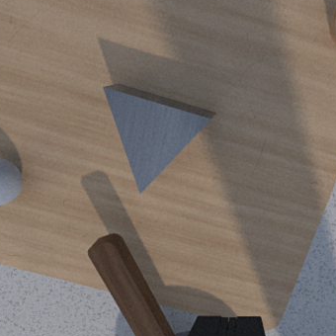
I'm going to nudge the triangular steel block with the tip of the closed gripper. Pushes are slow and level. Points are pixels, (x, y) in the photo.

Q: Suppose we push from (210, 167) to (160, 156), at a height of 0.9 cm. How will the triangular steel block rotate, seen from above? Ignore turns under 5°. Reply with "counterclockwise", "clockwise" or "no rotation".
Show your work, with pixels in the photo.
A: In the photo, it goes mostly left.
The center of mass is at (157, 131).
The push's line passes below the center of mass.
Pushing left, below the center of mass, turns it clockwise.
Answer: clockwise
